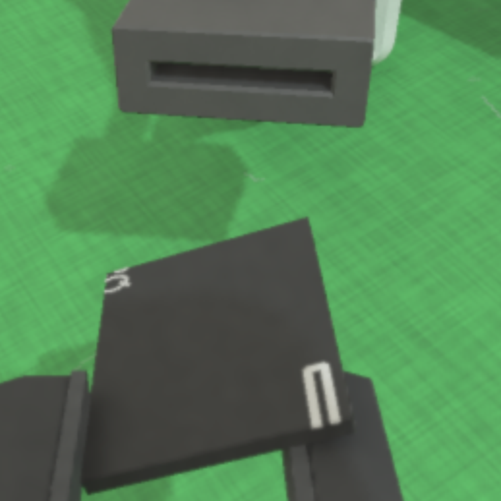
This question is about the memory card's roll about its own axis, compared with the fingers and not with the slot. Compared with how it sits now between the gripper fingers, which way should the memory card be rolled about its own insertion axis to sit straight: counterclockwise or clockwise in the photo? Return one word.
clockwise
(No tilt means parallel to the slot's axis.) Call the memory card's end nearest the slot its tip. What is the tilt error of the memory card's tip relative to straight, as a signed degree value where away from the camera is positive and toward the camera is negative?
+6°
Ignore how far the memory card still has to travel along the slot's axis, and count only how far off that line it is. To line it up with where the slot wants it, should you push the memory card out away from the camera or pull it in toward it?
Pull in
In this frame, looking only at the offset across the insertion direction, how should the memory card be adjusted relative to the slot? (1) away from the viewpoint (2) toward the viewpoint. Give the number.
2
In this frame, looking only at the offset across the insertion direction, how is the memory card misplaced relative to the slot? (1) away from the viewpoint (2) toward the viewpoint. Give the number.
1
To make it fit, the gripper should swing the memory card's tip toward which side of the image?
Right
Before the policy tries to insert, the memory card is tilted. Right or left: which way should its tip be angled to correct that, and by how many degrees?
Right, 9 degrees
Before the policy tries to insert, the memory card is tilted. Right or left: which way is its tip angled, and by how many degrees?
Left, 9 degrees
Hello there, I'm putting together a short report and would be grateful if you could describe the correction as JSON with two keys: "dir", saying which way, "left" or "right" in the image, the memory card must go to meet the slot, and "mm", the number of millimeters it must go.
{"dir": "left", "mm": 2.2}
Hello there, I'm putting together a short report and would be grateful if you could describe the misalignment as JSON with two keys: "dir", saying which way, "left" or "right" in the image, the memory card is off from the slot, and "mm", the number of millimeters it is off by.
{"dir": "right", "mm": 2.2}
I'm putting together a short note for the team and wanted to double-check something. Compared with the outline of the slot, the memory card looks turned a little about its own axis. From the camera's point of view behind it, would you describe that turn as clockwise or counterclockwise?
Counterclockwise
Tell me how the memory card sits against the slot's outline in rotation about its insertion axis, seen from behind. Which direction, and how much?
Counterclockwise, 17 degrees
